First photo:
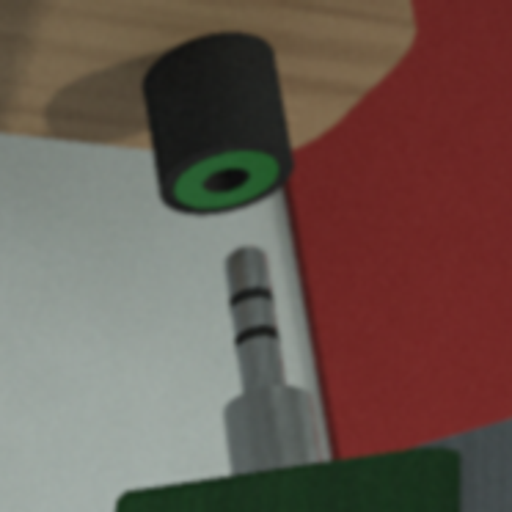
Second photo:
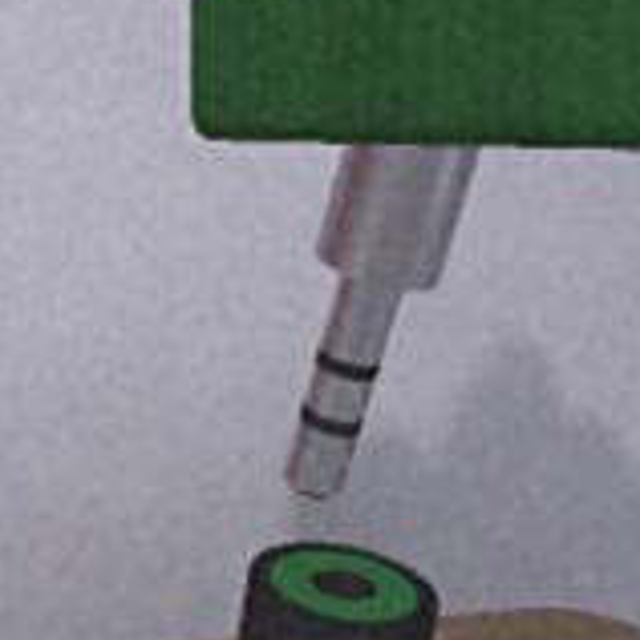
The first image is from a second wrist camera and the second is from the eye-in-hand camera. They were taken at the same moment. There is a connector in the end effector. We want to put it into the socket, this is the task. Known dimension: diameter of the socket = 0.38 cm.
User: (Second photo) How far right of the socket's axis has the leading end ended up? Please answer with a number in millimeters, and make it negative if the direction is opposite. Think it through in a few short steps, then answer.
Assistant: Leading end at x=310, y=488, socket at x=343, y=585
Gap along the axis ≈ 5.4 mm
Pushed straight in, it lands at x=295, y=572
Its miss has a component of 49.2 px left
Scale that way ≈ 17.88 px/mm
Offset = 49.2 / 17.88 = 2.8 mm
Final answer: -2.8

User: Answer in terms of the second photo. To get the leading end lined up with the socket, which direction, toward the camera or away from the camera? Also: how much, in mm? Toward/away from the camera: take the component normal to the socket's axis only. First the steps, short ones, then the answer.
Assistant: The second photo: leading end at x=310, y=488, socket at x=343, y=585
The first photo: leading end at x=244, y=254, socket at x=226, y=180
Let g be the gap along the axis, d the offset away from the second photo's camera, and s the offset to the right in the second photo
s ≈ -2.8 mm
In the second photo it looks 5.0 mm out along the axis: 0.9 g + 0.44 d + 0.01 s = 5.0
In the first photo it looks 0.4 mm across the axis (right is positive): -0.95 d - 0.32 s = 0.4
Solving: g = 5.3 mm, d = 0.5 mm
Final answer: Toward, 0.5 mm

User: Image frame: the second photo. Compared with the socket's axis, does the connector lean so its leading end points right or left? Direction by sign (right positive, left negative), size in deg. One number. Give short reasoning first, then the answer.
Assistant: Leading end at x=310, y=488
20 mm back along its center line: x=406, y=163
If it were straight, that would be at x=366, y=153
The difference has a component of 41.1 px right
At about 19.08 px/mm, that's 41.1 / 19.08 = 2.2 mm
Its rear end leans asin(2.2 / 20) = 6° that way, so its leading end points left
Final answer: -6
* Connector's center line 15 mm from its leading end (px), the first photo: x=268, y=418
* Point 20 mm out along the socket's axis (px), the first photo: x=265, y=410
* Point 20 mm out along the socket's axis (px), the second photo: x=401, y=258
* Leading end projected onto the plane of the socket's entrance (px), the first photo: x=234, y=195

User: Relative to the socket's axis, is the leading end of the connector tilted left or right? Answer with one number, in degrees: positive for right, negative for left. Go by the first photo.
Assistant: 1

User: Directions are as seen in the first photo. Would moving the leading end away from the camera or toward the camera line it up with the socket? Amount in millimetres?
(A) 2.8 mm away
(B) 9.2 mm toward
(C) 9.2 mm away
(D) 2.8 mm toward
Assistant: D

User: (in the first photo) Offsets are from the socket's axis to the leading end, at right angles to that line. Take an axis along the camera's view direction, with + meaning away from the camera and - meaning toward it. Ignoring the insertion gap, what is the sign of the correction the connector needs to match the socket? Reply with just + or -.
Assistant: -
